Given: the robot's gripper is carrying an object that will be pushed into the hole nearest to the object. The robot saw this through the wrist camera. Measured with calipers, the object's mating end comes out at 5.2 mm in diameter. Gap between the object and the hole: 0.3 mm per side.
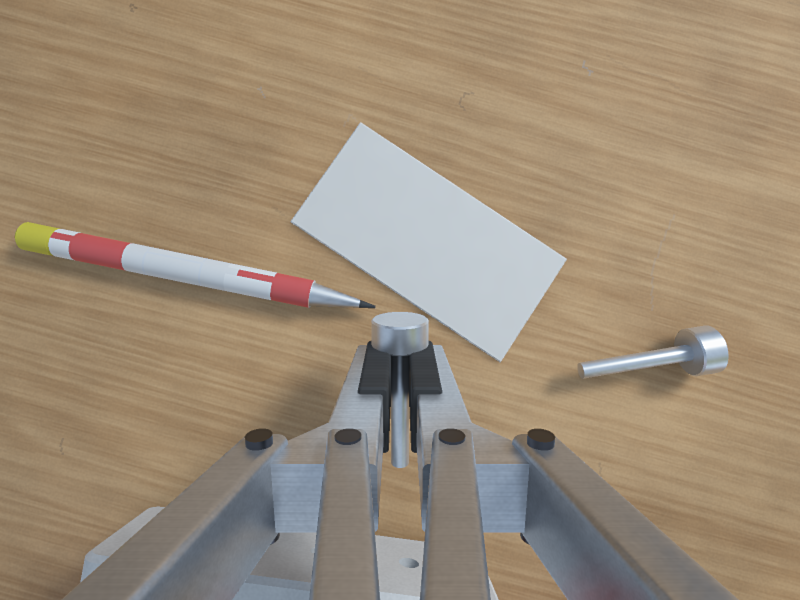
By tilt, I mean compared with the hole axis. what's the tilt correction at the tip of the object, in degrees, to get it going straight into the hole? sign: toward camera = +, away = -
+19°
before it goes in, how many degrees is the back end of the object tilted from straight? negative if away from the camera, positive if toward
+19°
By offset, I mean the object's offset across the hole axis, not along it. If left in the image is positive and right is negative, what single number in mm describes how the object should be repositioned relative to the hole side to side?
-6.5 mm
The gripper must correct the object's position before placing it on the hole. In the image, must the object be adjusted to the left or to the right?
To the right
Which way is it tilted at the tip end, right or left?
right
